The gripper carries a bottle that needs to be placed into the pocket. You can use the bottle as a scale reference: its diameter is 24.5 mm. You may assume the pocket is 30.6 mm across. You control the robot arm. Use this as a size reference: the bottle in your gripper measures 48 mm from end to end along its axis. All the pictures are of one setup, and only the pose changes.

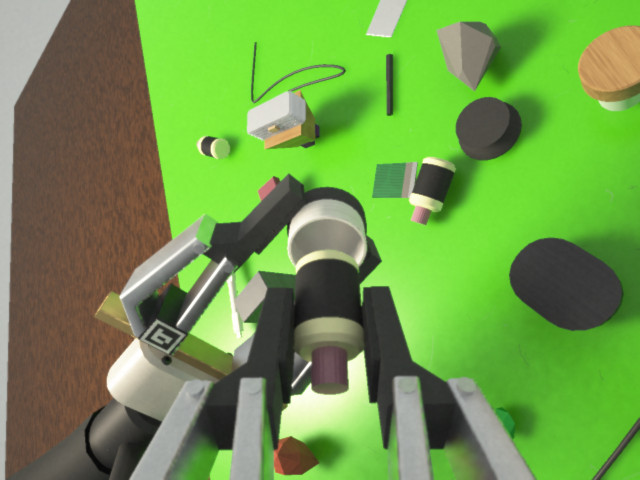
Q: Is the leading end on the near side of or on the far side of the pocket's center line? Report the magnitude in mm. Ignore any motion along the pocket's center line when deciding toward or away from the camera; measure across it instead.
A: Near side, 0.1 mm
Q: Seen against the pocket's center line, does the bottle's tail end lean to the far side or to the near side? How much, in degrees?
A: Far side, 17°
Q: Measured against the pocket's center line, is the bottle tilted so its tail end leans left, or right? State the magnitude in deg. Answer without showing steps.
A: 0°
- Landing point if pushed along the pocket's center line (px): [326, 249]

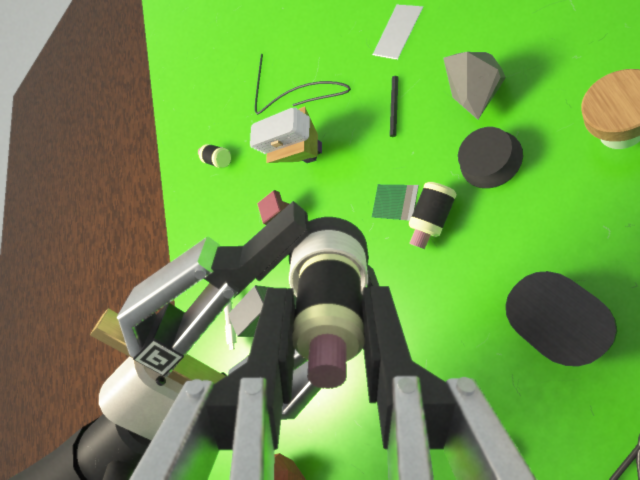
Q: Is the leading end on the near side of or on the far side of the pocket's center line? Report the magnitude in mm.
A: Near side, 5.5 mm
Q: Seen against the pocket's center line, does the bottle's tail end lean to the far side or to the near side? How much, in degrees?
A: Far side, 2°
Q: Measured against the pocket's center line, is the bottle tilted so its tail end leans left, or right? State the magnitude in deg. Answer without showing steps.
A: Left, 1°
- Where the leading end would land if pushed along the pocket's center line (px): [330, 270]

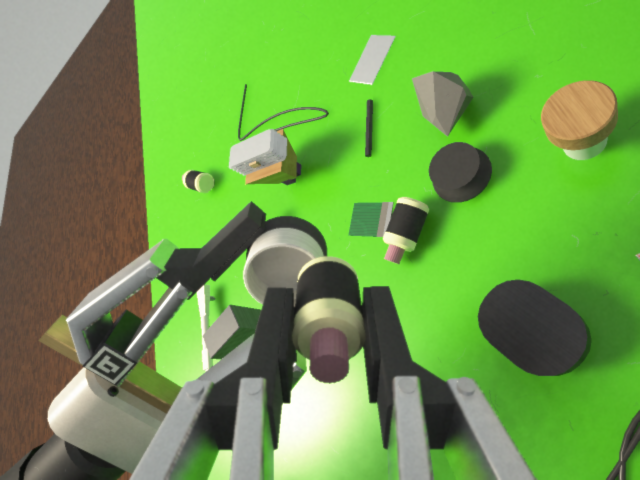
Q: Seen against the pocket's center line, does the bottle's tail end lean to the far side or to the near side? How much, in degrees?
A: 0°
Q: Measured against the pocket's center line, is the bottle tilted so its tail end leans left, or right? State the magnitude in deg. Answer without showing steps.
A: 0°
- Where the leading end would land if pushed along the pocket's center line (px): [327, 279]

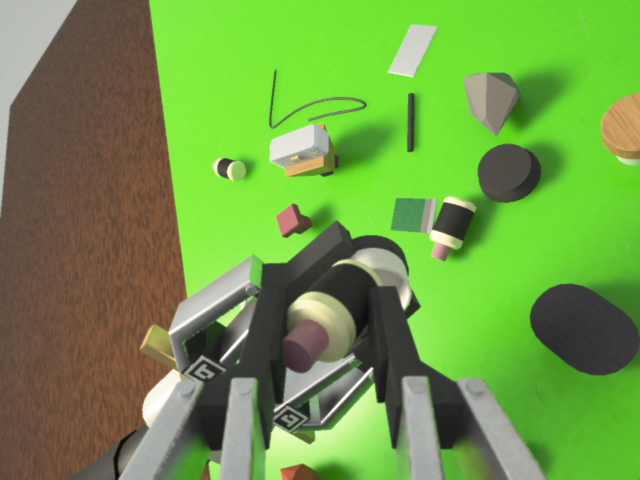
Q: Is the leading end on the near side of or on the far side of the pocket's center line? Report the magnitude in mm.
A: Near side, 14.2 mm
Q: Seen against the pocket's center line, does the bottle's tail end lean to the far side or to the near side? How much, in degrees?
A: Near side, 13°
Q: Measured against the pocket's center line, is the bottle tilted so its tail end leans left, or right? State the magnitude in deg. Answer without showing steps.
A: Left, 26°
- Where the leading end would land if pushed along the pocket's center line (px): [355, 273]

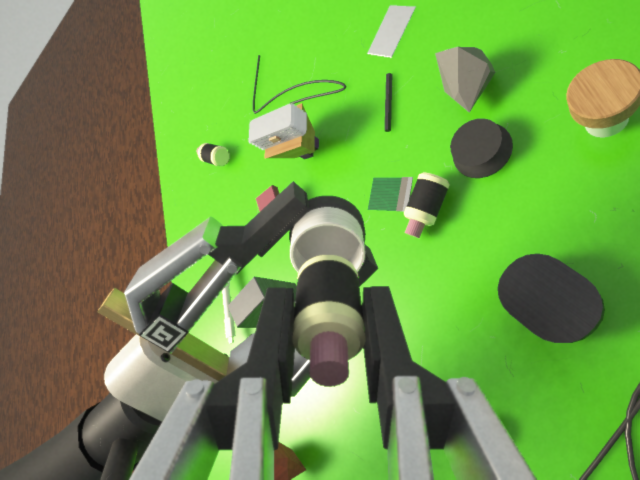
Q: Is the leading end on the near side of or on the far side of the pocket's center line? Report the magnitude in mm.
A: 0.0 mm
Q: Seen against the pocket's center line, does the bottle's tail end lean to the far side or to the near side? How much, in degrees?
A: 0°
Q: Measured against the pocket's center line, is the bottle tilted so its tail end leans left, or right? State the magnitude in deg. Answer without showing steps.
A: 0°
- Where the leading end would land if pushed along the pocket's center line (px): [327, 255]

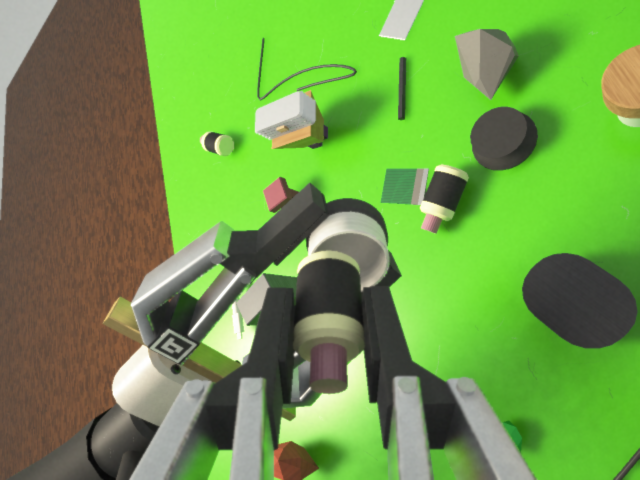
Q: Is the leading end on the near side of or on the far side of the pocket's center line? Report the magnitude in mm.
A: Near side, 1.2 mm
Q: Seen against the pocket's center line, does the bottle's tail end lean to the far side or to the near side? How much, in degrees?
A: Far side, 12°
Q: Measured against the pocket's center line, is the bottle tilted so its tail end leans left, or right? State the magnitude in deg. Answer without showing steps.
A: Left, 1°
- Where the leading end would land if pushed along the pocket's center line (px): [328, 262]

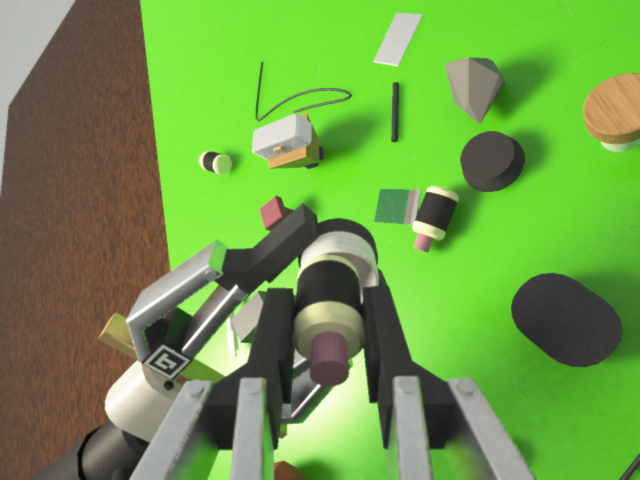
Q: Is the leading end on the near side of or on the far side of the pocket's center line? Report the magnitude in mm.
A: Near side, 5.2 mm
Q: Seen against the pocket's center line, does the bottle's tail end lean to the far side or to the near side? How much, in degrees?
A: 0°
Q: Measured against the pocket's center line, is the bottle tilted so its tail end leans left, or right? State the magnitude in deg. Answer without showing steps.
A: 0°
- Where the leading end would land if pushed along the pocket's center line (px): [327, 272]

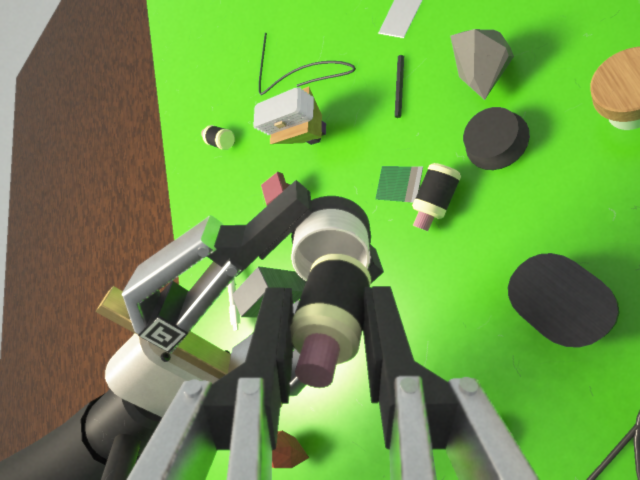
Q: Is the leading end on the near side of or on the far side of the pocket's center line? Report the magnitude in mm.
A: Far side, 0.9 mm
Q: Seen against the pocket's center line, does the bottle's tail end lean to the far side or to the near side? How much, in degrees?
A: 0°
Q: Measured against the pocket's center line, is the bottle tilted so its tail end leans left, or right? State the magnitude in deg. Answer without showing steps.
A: Left, 11°
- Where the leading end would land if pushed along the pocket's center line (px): [340, 261]
